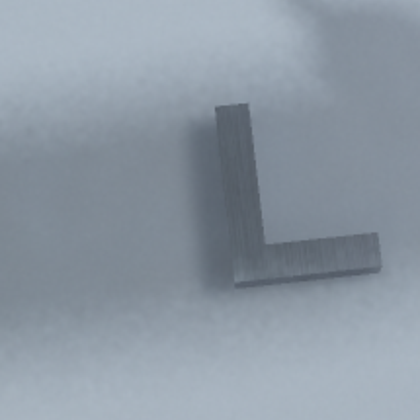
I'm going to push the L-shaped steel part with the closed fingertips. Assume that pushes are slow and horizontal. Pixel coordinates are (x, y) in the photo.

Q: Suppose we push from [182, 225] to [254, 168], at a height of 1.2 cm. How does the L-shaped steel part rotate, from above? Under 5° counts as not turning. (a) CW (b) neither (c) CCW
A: a
